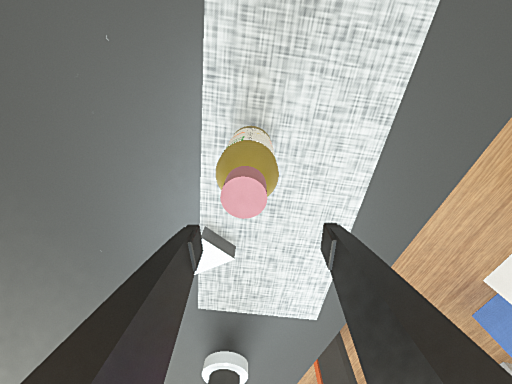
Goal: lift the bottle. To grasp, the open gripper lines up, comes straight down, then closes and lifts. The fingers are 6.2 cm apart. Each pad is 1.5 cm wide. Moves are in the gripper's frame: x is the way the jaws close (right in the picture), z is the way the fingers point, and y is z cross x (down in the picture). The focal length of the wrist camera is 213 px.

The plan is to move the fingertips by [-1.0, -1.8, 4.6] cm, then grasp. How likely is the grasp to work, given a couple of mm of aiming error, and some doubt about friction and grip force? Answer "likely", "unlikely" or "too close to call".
likely

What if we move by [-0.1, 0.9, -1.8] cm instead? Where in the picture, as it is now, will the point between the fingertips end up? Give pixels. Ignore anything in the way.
[260, 277]

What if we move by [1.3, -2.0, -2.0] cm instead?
[294, 226]

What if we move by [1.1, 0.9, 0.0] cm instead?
[282, 251]

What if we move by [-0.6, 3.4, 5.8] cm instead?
[253, 227]

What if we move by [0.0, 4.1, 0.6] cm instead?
[262, 284]

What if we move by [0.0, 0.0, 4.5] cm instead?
[261, 198]

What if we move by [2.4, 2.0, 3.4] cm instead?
[295, 229]

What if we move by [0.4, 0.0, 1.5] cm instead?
[267, 221]
